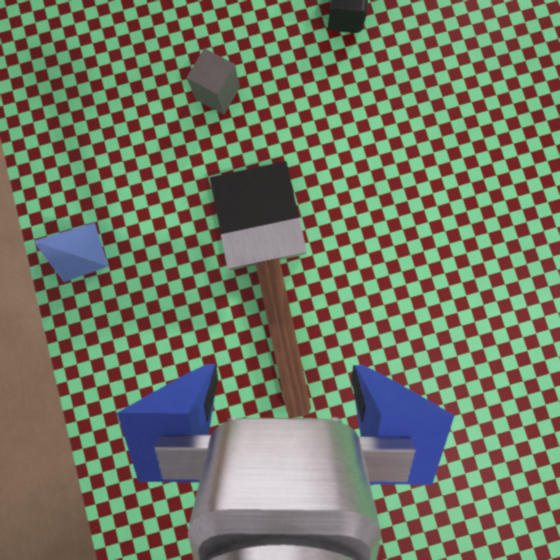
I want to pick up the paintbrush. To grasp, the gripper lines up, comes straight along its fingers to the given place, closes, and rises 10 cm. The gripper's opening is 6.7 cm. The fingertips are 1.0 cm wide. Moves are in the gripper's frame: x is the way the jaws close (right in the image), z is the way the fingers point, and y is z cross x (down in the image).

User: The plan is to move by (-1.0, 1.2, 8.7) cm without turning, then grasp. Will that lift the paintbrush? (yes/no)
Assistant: yes

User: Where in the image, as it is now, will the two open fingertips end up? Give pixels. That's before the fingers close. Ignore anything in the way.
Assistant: (227, 304) and (316, 304)

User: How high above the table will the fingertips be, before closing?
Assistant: 0.4 cm
